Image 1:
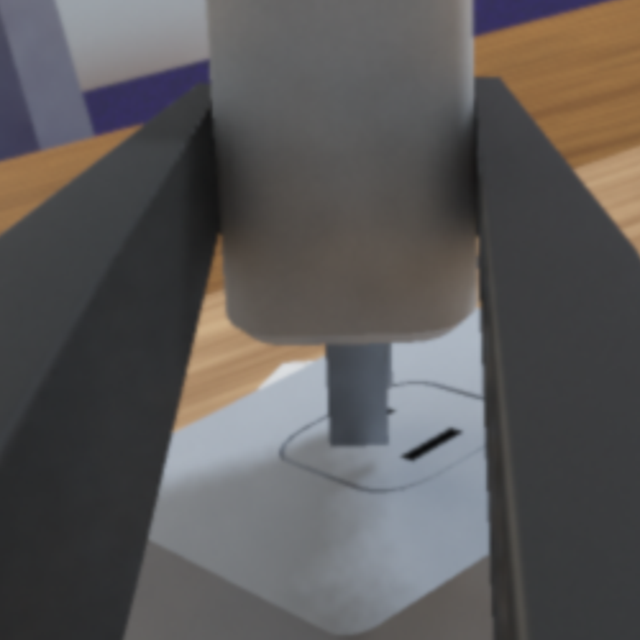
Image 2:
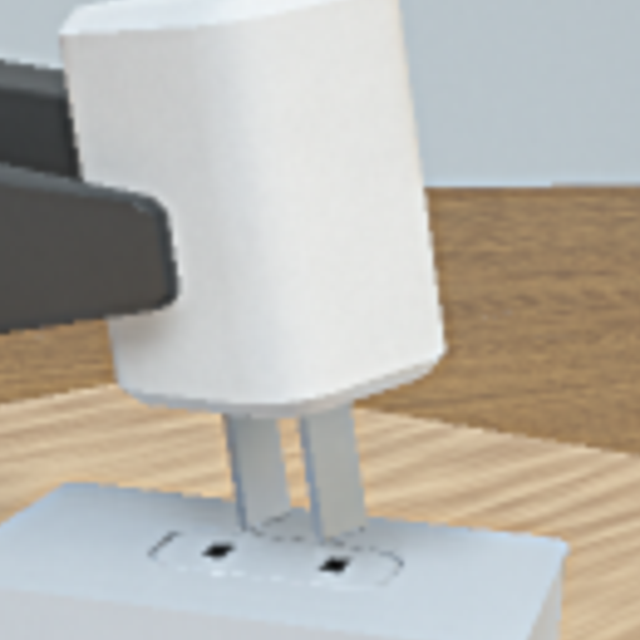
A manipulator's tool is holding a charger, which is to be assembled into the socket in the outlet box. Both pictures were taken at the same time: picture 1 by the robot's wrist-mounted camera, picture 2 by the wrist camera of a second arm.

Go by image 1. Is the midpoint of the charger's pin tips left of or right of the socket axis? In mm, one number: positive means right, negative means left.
-3.3
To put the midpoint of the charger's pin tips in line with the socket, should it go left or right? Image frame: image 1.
Right
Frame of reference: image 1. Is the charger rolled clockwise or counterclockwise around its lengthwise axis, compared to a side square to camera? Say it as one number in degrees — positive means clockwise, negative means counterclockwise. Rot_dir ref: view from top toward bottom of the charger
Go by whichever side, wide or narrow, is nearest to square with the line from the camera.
3.8
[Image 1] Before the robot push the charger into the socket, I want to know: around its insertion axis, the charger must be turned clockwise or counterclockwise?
Counterclockwise
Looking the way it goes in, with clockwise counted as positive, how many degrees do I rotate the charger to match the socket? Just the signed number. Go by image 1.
-38.9
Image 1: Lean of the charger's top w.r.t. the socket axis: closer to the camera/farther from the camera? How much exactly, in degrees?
Closer, 8.0 degrees
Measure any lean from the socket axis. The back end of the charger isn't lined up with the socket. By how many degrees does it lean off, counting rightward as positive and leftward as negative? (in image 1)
+11.1°
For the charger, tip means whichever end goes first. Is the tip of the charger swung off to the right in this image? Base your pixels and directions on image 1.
No.
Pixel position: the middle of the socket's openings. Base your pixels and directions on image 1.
[397, 433]
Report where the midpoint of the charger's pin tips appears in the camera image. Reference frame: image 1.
[362, 414]
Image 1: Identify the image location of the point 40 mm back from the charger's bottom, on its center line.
[348, 72]
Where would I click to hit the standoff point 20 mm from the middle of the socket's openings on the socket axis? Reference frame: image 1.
[354, 266]
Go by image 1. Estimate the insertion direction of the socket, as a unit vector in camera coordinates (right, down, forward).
[0.22, 0.96, 0.19]
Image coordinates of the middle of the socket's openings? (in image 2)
[276, 557]
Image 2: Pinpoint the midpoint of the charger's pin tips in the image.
[303, 528]
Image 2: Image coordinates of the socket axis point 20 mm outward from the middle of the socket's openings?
[292, 374]
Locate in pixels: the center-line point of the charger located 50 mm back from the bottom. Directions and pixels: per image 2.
[233, 64]
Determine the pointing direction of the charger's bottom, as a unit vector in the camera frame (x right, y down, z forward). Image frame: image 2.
[0.15, 0.95, 0.28]
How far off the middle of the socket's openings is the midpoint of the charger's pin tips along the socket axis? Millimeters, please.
3.0 mm
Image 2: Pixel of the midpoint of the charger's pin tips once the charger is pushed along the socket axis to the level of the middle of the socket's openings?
[301, 555]
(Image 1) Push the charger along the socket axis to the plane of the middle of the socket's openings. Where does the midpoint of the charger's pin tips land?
[368, 438]
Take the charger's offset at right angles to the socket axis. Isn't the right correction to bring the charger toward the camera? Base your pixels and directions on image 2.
Yes
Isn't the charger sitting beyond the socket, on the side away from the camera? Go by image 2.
Yes
